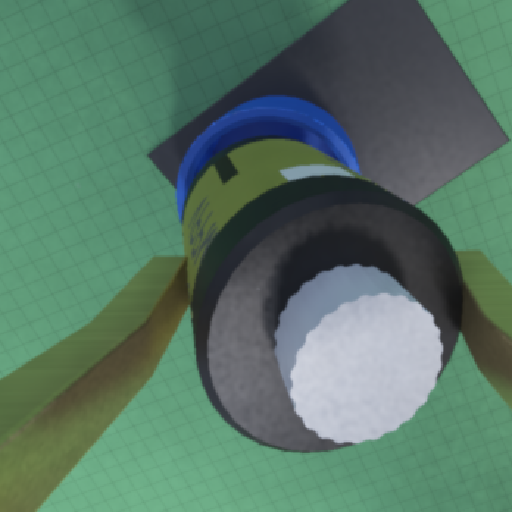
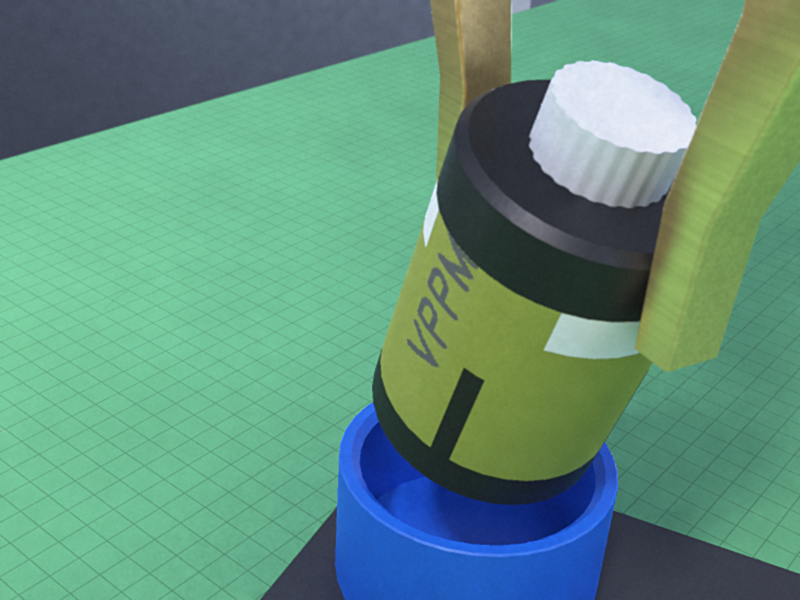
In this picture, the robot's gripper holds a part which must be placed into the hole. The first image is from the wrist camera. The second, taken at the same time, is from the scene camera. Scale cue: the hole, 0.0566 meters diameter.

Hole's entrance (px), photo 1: (270, 200)
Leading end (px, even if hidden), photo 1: (267, 215)
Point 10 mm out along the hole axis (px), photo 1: (267, 210)
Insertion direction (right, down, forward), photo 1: [-0.01, -0.24, 0.97]
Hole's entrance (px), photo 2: (478, 456)
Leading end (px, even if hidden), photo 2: (483, 410)
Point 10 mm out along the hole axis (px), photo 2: (482, 422)
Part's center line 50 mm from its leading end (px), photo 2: (555, 254)
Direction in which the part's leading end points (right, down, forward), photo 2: [-0.23, 0.69, 0.69]
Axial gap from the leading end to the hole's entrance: 14 mm
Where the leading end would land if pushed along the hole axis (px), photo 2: (477, 458)
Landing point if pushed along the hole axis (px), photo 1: (272, 202)
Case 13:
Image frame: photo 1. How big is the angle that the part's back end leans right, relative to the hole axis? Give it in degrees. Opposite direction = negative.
16.0
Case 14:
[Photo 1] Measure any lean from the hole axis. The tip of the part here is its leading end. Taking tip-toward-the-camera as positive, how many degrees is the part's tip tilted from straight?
-8.2 degrees
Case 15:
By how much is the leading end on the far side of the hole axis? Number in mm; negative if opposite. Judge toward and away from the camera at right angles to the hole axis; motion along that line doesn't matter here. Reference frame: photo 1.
0
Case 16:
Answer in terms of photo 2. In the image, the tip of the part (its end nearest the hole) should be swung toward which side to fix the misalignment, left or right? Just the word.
right
